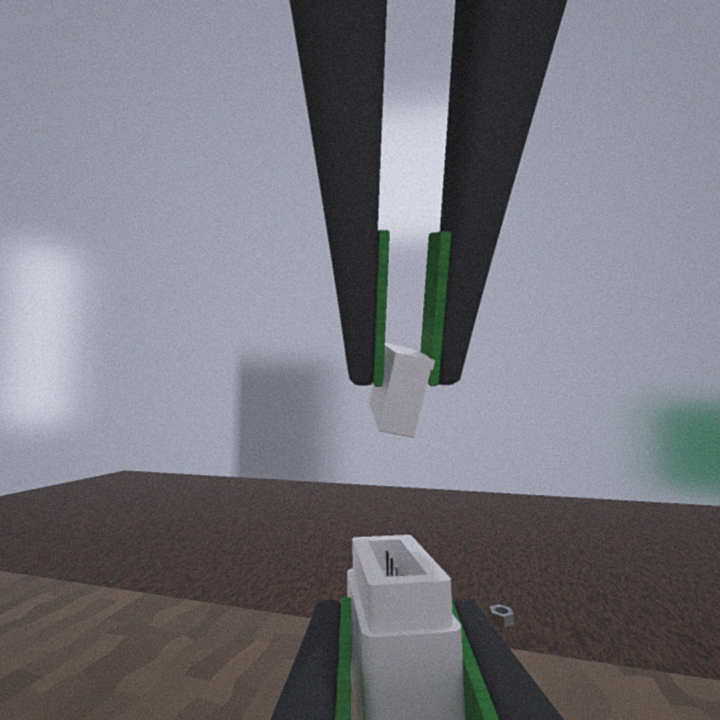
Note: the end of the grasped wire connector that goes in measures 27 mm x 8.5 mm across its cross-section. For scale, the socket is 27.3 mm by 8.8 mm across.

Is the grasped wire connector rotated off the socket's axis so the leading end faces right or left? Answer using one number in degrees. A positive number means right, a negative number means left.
-15
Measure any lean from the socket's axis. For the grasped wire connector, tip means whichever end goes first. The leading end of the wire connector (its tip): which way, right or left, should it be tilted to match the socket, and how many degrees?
Right, 15°
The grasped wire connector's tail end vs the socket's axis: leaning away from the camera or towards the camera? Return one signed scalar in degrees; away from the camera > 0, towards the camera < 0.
-15
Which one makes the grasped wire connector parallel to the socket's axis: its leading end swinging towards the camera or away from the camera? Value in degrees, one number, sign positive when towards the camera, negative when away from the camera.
15
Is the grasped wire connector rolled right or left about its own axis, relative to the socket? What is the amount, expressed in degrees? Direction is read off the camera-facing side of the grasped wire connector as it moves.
Left, 1 deg
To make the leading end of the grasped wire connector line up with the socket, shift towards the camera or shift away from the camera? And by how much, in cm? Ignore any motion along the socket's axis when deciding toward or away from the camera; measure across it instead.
Towards, 0.58 cm
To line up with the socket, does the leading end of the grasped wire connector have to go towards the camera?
Yes
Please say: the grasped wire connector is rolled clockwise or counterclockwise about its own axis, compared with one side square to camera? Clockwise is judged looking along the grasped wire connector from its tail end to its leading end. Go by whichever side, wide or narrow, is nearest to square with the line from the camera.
Counterclockwise
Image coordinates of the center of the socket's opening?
[393, 555]
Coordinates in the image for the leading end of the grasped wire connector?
[388, 419]
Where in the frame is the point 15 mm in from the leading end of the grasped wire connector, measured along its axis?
[401, 363]
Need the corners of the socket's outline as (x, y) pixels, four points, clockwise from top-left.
[367, 540], [399, 539], [427, 574], [385, 577]
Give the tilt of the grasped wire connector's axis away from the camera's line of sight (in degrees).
76 deg
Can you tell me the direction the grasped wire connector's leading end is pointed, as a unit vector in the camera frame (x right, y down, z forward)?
[-0.22, 0.97, 0.12]
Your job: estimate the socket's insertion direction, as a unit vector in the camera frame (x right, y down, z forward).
[0.02, 0.99, -0.16]
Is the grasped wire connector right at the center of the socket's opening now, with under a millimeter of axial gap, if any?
No
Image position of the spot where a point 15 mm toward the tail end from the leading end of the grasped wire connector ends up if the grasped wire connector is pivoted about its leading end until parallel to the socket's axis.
[386, 362]
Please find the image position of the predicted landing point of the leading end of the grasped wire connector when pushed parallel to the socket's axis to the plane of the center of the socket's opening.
[391, 548]
